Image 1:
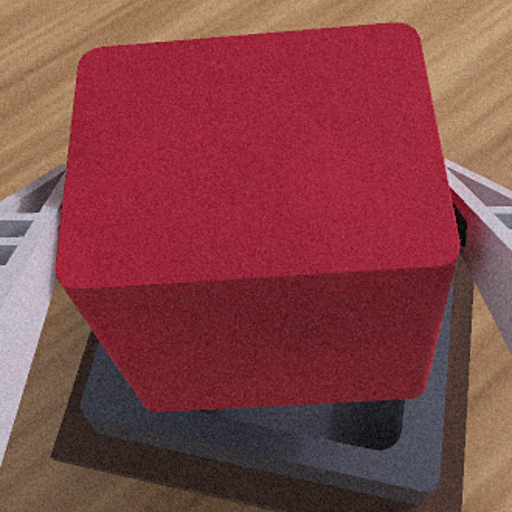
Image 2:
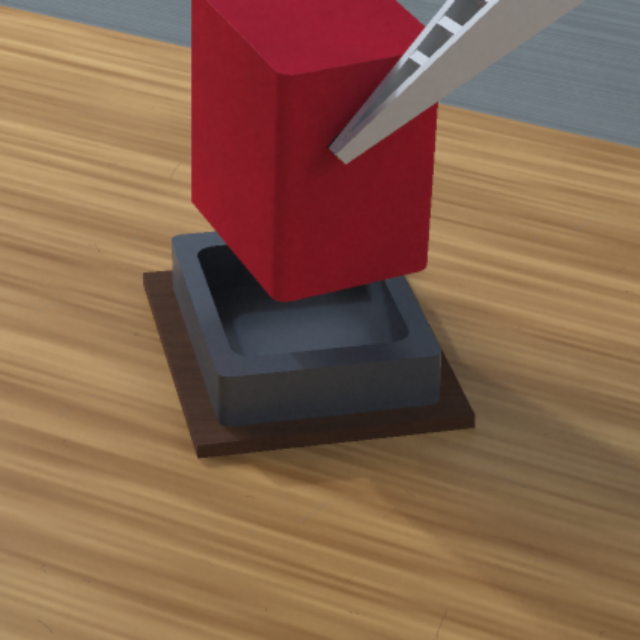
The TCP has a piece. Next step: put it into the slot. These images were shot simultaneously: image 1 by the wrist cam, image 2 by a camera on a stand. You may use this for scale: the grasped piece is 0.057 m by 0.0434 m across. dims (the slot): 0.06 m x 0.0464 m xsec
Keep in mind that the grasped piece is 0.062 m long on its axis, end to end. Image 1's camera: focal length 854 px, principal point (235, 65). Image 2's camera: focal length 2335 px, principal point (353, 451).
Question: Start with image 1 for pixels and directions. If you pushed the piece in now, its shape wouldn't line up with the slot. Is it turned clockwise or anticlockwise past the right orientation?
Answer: It's turned anticlockwise past it.
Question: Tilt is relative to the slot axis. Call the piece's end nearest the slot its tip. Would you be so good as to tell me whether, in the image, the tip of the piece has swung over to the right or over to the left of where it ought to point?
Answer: It has swung 4° over to the right.
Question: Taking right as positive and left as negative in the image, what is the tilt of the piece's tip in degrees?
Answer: 4°
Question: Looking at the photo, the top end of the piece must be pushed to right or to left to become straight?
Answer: right
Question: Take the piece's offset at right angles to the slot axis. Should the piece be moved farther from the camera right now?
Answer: Yes
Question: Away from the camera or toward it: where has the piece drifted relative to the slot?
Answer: Toward it
